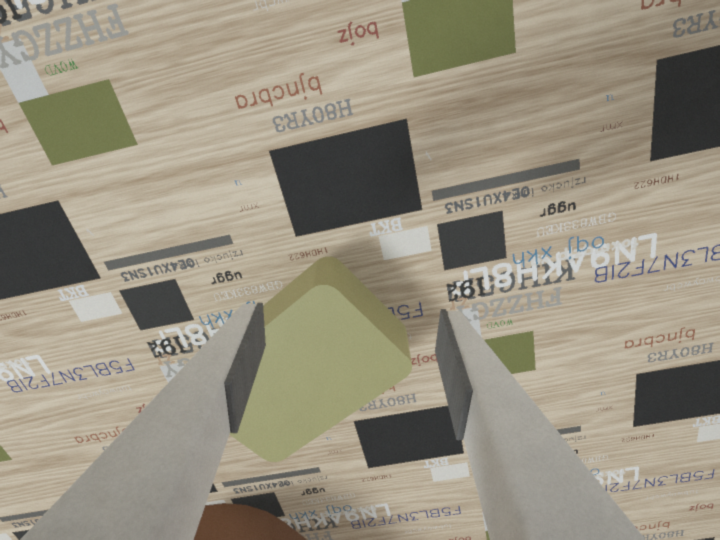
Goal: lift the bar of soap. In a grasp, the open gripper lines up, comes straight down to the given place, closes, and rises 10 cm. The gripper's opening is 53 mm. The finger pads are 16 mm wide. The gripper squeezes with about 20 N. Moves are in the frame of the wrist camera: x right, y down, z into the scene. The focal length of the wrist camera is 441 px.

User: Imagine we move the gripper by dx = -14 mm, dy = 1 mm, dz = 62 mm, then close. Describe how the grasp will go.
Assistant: A finger hits the bar of soap on the way in.

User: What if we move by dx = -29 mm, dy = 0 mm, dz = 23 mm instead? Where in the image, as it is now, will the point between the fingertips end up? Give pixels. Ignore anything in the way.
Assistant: (272, 318)

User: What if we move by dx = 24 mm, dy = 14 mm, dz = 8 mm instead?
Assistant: (426, 366)

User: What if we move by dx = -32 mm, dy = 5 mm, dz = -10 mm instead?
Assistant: (237, 349)

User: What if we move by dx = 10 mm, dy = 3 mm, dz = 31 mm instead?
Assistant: (378, 324)

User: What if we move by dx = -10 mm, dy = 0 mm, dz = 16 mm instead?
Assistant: (324, 321)

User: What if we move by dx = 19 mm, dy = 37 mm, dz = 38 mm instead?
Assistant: (400, 407)

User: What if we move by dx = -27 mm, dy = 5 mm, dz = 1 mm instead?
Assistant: (262, 343)

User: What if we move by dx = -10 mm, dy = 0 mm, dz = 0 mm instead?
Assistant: (320, 327)
